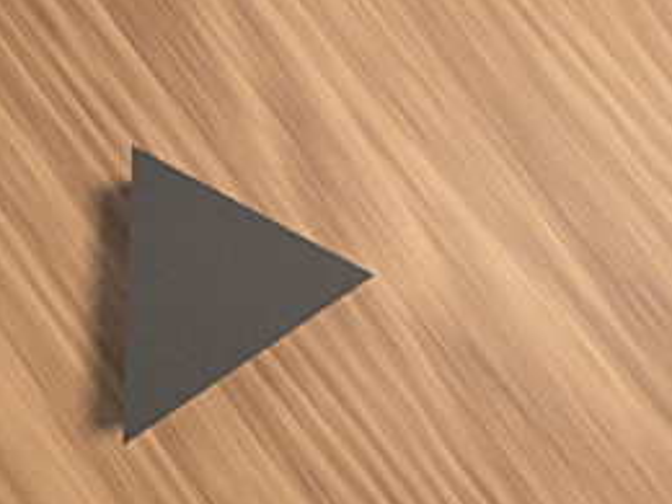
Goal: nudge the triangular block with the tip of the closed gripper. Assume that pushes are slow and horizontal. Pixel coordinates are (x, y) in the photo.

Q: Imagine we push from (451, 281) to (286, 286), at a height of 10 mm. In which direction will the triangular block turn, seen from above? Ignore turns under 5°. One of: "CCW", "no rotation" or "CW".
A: no rotation

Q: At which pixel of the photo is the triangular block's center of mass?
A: (216, 289)

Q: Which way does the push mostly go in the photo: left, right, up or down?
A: left
